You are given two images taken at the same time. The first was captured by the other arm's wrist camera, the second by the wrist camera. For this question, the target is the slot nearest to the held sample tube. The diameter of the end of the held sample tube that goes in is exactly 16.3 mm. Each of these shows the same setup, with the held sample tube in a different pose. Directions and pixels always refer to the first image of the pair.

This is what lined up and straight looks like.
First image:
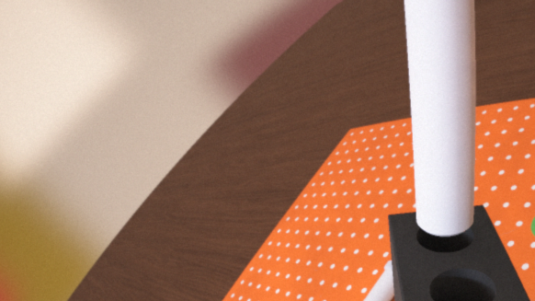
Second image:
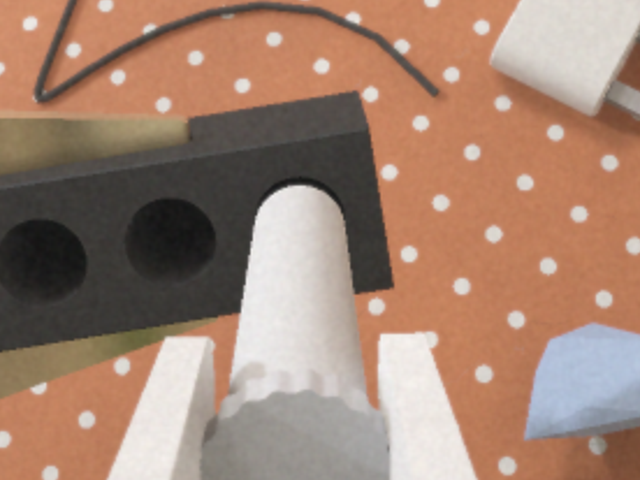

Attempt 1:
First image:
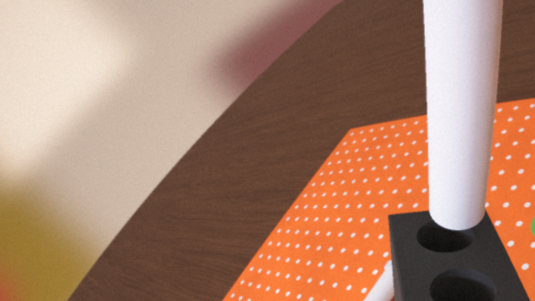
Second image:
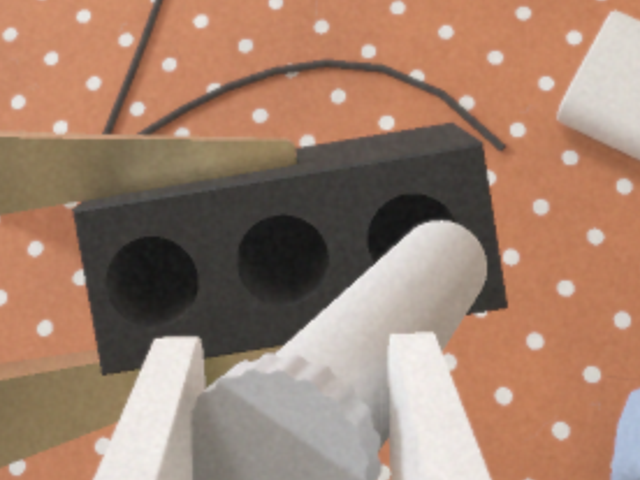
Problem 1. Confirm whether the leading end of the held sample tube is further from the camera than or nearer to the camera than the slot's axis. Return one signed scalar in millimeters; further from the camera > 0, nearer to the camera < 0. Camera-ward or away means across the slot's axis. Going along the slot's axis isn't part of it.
4.9
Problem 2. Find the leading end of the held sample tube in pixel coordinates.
(457, 210)
